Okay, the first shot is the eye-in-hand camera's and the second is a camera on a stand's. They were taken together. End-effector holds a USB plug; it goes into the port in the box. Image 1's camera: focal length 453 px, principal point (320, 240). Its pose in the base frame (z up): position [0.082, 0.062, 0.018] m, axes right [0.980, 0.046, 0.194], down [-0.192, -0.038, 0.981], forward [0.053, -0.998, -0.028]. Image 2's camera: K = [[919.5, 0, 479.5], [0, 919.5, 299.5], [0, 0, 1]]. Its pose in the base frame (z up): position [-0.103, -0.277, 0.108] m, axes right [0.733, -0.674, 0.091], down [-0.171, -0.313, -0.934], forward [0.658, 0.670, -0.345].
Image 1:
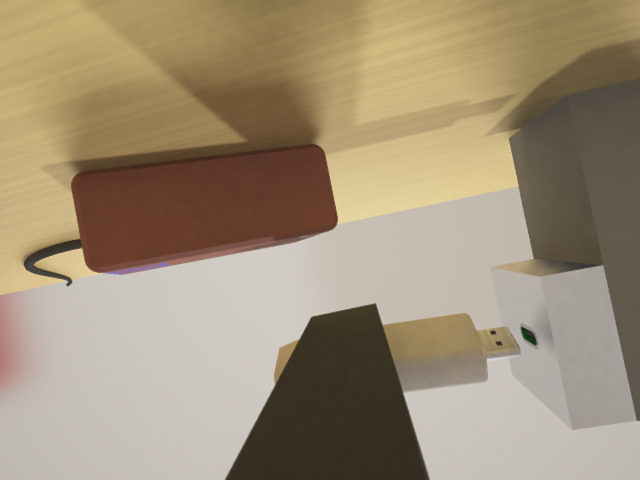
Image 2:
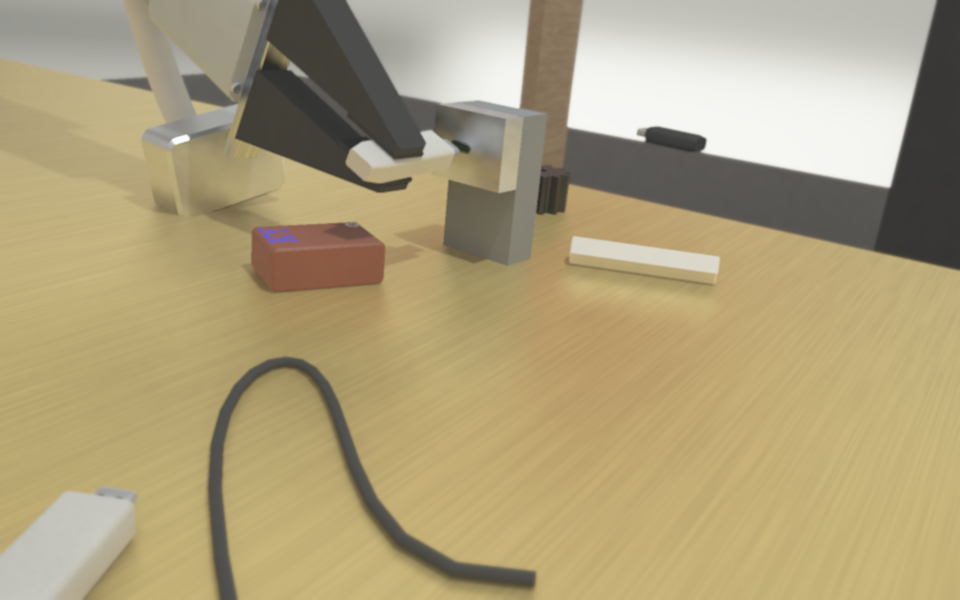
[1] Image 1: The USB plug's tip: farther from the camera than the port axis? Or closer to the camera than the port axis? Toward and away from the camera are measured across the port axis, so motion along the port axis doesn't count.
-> Closer

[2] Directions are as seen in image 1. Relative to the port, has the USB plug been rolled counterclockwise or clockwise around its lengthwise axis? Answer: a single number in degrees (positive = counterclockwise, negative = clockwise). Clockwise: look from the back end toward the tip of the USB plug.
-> -23

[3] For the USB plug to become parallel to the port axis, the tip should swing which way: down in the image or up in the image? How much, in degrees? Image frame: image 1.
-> 2° up

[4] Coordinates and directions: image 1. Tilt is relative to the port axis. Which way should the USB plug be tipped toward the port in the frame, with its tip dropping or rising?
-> rising

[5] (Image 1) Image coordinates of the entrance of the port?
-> (528, 335)

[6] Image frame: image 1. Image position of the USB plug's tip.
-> (513, 340)

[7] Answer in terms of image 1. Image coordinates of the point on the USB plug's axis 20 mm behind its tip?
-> (412, 354)

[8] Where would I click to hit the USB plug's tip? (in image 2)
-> (451, 146)

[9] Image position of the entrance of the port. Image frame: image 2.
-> (460, 147)

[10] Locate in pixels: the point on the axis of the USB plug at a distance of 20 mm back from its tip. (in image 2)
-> (415, 154)

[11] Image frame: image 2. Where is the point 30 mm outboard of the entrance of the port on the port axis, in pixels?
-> (404, 155)

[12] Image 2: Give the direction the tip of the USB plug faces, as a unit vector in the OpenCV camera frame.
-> [0.61, -0.25, 0.75]

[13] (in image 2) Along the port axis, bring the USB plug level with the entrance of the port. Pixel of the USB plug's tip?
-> (457, 146)

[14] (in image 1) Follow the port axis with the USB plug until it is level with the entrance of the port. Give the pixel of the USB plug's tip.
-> (531, 337)

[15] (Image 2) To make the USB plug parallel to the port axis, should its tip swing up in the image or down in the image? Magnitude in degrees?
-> 2° down

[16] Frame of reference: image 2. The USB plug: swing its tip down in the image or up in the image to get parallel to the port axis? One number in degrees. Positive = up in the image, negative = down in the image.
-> -2
